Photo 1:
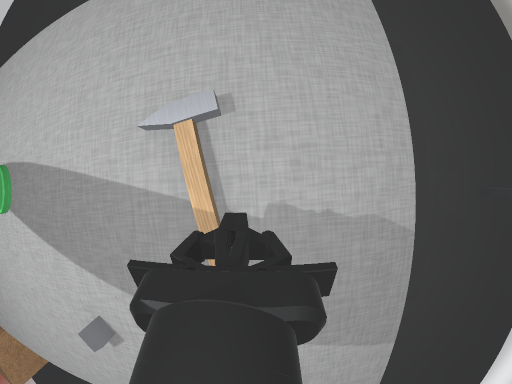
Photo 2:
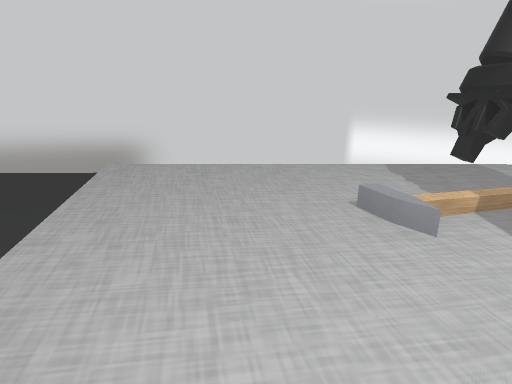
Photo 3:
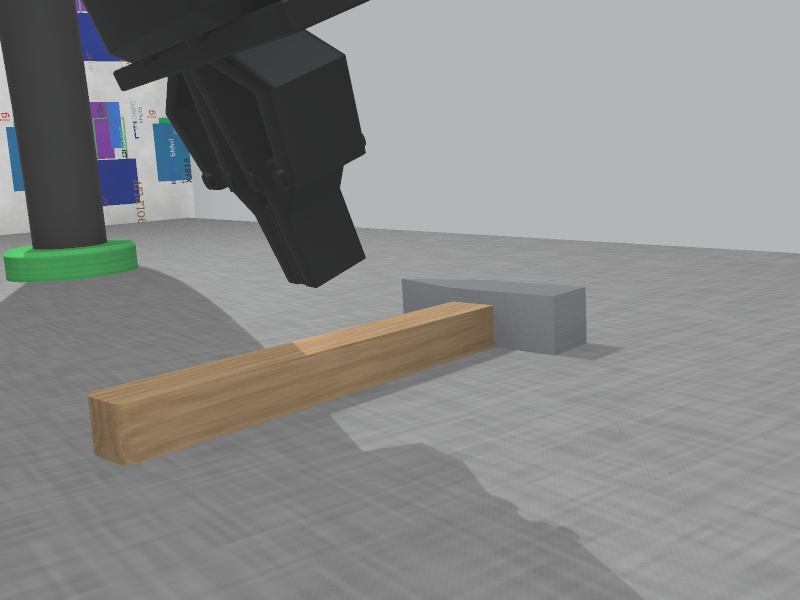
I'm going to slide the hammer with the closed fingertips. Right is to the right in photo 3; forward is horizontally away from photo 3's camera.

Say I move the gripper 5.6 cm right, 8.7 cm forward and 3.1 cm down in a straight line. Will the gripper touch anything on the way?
Yes
